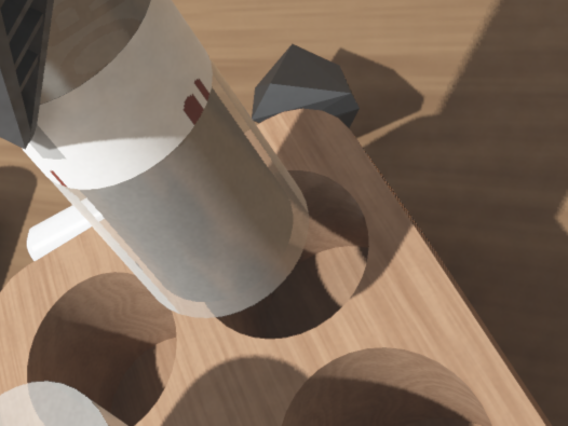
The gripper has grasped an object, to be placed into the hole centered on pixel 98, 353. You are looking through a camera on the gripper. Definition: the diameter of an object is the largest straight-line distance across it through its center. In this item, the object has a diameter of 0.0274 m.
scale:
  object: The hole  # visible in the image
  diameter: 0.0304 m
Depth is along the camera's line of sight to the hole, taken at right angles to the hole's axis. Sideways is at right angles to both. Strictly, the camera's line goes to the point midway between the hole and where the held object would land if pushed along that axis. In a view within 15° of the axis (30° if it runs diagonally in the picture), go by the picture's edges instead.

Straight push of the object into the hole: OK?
Not yet. Swing the object's rear end 5° down in the image and 4° towards the camera, pivoting on its tip. Shift the object 27 mm down in the image and 19 mm away from the camera. Then slide it straight in.
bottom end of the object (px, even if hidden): (224, 239)
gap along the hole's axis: 18 mm
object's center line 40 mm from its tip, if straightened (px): (86, 98)
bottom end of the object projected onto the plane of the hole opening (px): (273, 289)
